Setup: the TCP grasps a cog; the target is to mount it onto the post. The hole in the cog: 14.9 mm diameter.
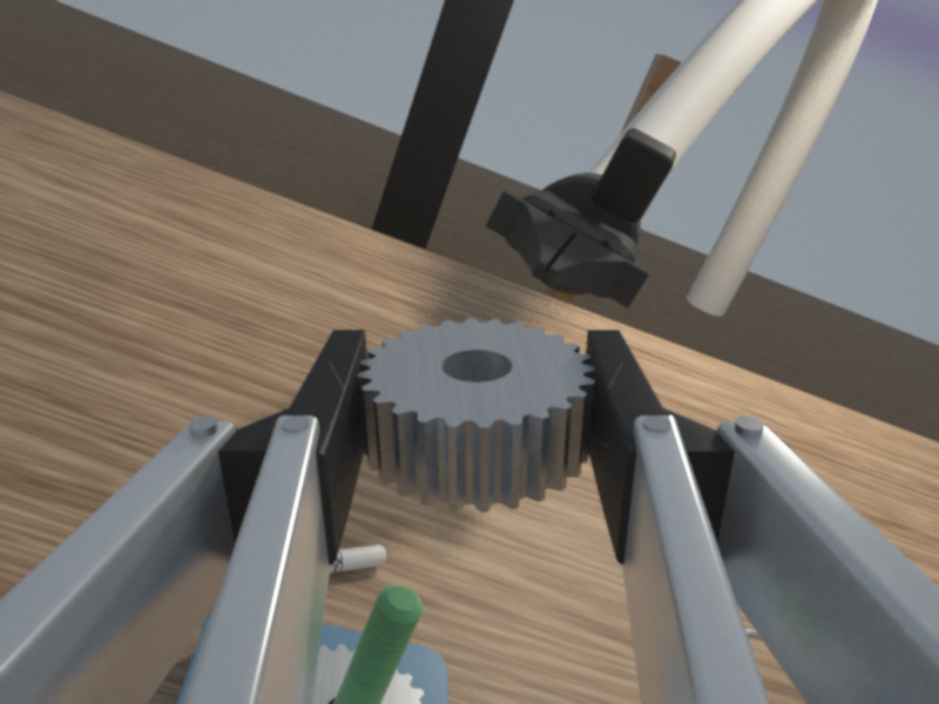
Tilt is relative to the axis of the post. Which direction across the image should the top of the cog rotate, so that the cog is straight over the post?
Right
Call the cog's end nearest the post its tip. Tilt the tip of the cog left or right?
Left
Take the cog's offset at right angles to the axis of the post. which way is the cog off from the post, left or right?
right
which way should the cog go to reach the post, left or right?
left
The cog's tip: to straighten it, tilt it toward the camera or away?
Toward, by 5°.
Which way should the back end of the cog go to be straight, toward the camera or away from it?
Away from the camera, by 5°.
